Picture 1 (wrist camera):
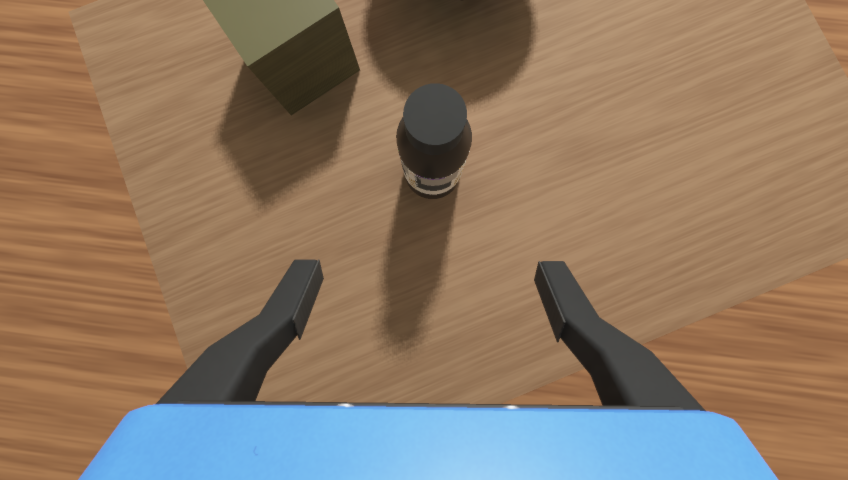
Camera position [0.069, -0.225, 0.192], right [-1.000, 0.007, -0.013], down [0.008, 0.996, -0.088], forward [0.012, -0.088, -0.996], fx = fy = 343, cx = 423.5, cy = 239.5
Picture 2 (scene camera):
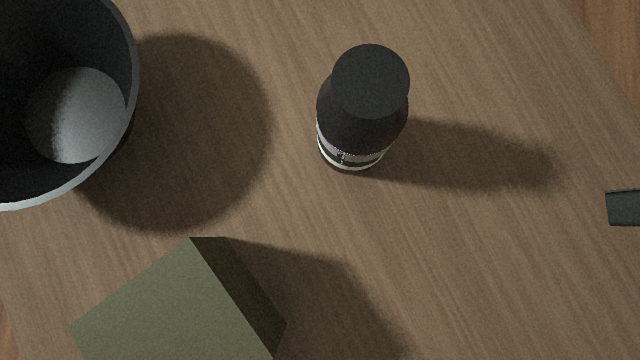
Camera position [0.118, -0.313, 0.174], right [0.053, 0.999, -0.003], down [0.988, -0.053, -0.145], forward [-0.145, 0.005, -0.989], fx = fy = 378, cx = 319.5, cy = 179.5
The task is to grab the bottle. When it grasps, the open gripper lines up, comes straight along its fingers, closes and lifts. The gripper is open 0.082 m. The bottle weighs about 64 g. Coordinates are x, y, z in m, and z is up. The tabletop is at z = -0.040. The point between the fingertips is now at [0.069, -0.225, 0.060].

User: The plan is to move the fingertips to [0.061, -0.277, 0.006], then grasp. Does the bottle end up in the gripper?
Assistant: No

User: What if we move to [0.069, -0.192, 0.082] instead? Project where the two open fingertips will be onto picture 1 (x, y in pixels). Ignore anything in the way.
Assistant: [298, 374] and [561, 377]

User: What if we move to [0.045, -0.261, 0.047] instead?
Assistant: [387, 185] and [578, 186]

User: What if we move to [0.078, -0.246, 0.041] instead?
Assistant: [315, 221] and [500, 222]

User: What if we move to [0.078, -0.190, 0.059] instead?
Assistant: [297, 359] and [513, 362]

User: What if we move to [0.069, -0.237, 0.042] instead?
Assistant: [335, 242] and [521, 243]

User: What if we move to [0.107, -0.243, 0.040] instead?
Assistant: [253, 229] and [435, 230]
